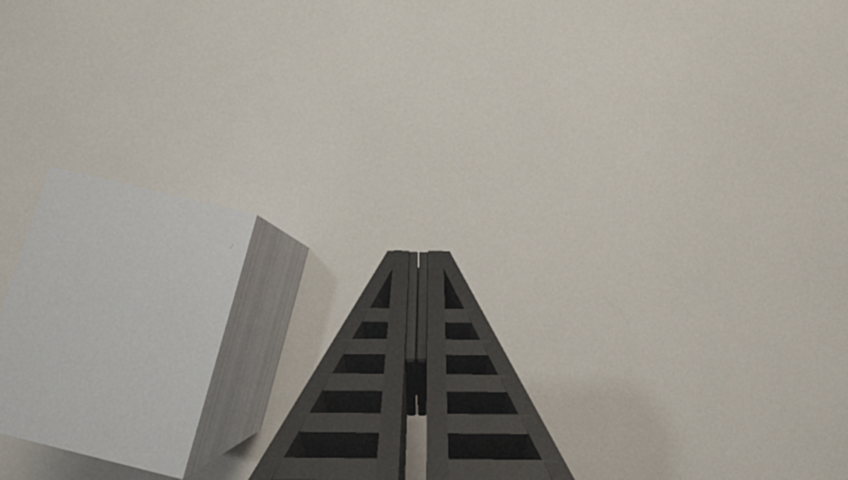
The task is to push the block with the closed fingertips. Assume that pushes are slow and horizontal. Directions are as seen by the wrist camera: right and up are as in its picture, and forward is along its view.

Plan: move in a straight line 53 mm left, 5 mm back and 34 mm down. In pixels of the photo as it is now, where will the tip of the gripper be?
[153, 450]

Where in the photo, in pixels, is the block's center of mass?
[171, 317]

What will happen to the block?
It slides, and turns clockwise by about 30° (seen from above).
